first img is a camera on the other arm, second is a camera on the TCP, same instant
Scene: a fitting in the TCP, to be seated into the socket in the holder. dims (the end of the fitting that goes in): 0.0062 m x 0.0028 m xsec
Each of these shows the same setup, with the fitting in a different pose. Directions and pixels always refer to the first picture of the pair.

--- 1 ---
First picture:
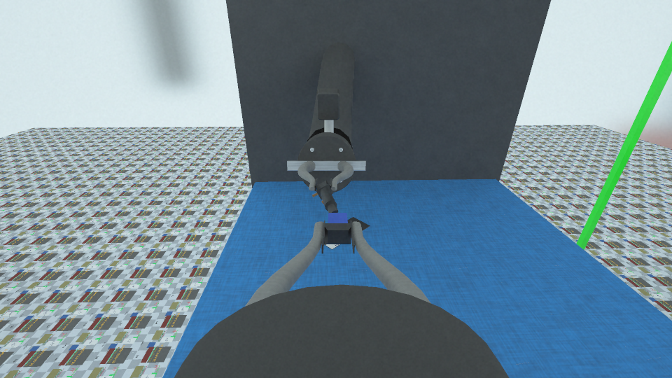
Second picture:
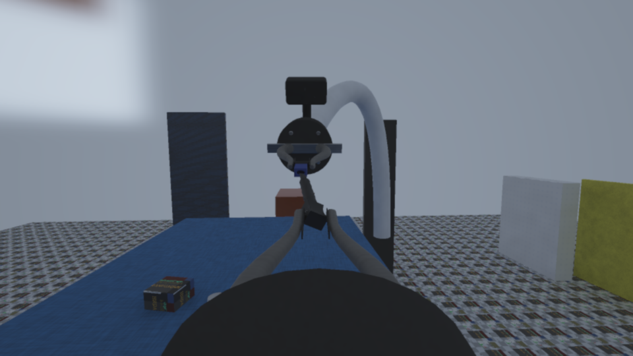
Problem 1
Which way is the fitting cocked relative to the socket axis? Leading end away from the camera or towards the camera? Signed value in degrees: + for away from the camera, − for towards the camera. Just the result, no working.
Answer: -5

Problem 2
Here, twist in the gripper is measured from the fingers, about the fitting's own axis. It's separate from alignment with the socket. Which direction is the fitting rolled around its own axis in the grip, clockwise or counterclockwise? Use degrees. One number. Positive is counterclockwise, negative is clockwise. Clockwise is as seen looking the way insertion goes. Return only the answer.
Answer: -28

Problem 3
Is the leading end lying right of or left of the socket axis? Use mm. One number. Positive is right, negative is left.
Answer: -2

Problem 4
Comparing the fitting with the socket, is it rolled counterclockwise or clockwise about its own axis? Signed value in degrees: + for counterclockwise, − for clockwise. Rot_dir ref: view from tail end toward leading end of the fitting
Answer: -28

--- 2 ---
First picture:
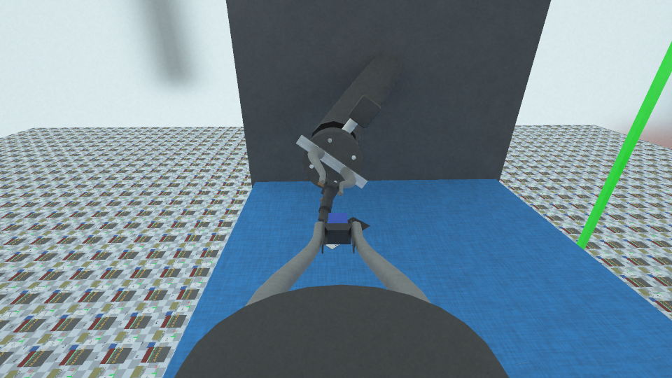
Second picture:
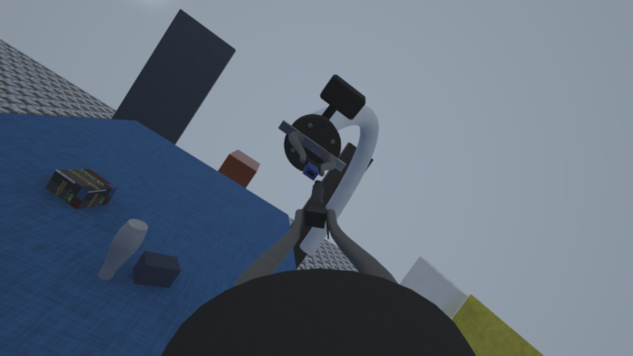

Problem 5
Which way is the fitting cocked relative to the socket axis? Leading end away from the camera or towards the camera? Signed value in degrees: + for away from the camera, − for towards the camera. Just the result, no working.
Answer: 0

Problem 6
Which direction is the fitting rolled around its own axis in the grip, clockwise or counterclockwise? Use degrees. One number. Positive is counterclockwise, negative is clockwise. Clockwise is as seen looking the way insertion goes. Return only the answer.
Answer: -10

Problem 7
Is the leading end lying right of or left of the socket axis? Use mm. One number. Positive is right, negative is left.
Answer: -9

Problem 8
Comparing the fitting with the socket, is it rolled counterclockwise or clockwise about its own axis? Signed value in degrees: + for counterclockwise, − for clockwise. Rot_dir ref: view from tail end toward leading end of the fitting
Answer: 26

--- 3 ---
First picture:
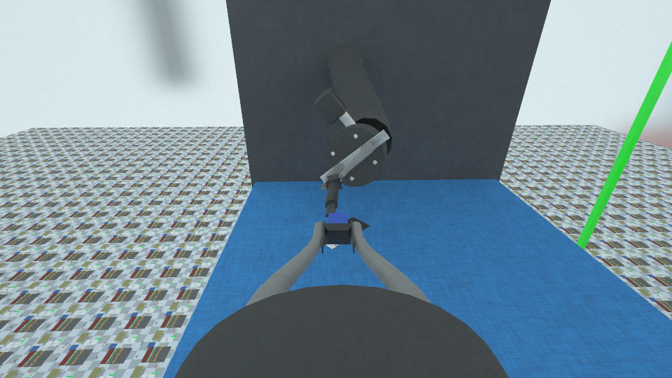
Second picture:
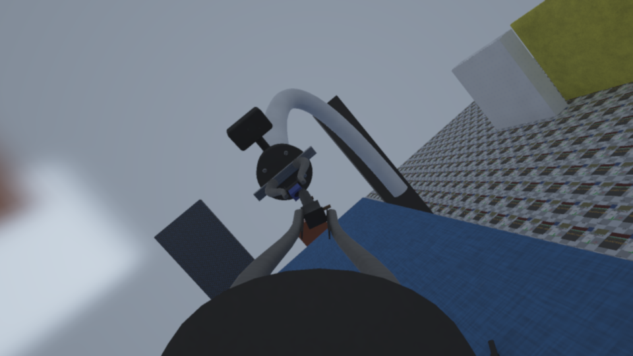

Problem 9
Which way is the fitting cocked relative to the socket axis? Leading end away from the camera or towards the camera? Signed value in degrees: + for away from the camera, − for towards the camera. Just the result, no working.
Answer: 1

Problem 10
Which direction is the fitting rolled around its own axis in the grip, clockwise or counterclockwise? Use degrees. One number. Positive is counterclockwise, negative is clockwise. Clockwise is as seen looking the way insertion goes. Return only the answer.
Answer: 23

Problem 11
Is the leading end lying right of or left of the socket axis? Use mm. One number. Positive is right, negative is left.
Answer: -5

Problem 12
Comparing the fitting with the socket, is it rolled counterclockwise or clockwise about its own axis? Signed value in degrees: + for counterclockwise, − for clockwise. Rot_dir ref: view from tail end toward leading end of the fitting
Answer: -16

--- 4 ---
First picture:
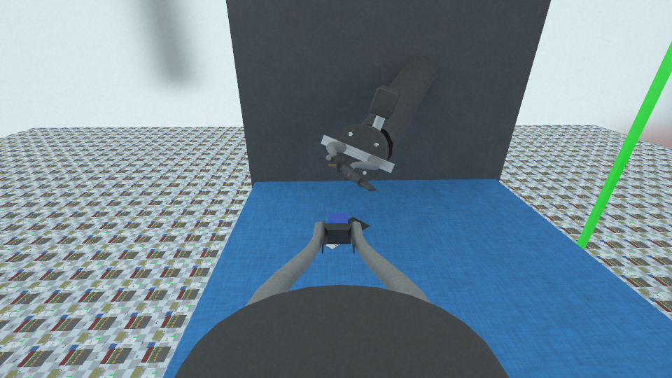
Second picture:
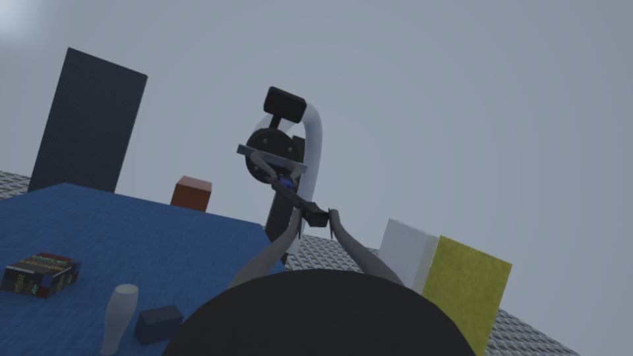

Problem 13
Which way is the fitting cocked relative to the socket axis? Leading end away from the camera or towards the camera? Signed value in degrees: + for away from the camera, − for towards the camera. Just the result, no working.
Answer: 6

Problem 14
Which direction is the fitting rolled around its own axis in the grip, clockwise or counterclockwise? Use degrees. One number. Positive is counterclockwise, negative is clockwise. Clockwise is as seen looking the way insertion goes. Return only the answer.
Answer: -19

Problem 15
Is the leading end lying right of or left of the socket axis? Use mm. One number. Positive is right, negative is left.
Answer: 25

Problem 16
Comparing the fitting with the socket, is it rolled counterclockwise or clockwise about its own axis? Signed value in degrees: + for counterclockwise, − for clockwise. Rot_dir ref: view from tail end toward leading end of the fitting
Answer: 3

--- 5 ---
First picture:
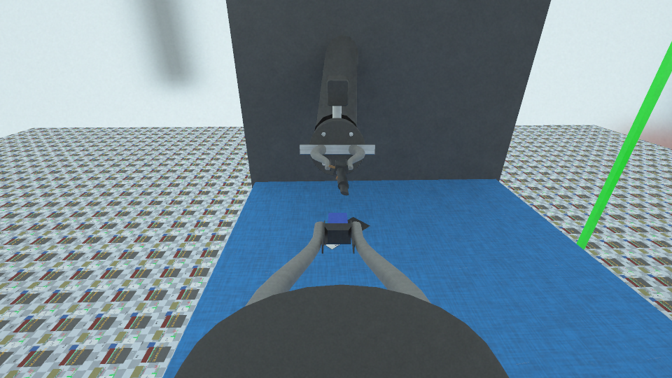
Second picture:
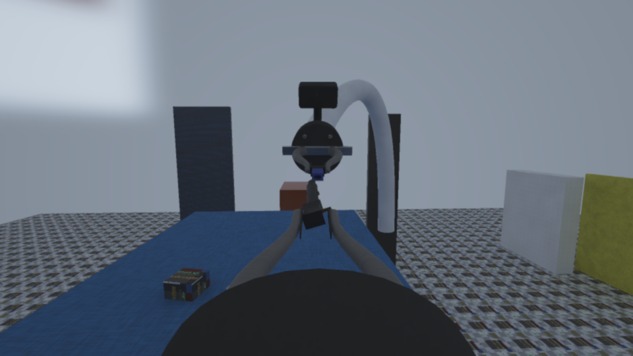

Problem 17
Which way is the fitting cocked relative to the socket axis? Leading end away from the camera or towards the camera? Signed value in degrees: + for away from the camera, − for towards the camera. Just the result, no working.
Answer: 1

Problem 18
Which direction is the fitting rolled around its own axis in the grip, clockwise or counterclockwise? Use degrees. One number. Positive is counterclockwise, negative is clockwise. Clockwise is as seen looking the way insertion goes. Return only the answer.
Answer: 17

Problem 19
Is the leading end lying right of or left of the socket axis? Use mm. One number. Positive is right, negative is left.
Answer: 5

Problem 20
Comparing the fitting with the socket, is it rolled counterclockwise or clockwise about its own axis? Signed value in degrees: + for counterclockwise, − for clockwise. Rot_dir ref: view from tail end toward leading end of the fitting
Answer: 17
